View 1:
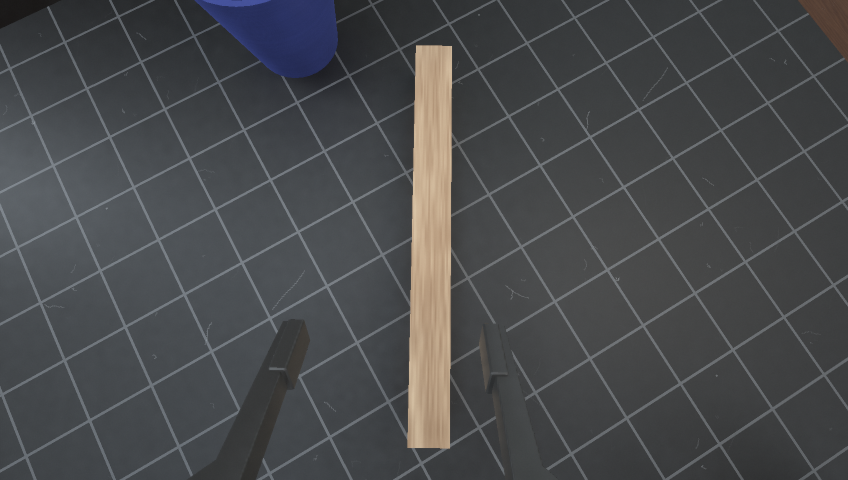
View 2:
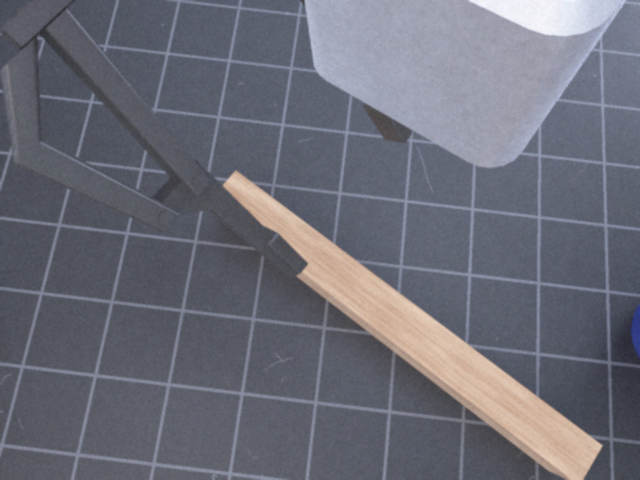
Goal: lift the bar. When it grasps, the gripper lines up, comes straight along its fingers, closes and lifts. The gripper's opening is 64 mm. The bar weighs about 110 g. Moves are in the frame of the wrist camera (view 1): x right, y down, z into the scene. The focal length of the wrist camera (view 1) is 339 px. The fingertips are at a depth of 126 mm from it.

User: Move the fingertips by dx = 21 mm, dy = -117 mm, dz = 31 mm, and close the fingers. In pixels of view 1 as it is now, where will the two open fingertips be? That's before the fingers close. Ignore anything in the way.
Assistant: (376, 59) and (515, 62)

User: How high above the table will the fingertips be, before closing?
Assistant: 90 mm

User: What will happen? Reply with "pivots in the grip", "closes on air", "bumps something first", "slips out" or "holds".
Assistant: closes on air

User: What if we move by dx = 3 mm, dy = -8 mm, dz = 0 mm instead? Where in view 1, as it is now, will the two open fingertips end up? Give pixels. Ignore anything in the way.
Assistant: (316, 308) and (489, 311)

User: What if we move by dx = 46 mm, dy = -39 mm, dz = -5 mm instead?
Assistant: (433, 225) and (613, 229)

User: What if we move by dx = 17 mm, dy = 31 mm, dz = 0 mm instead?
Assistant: (352, 412) and (525, 416)
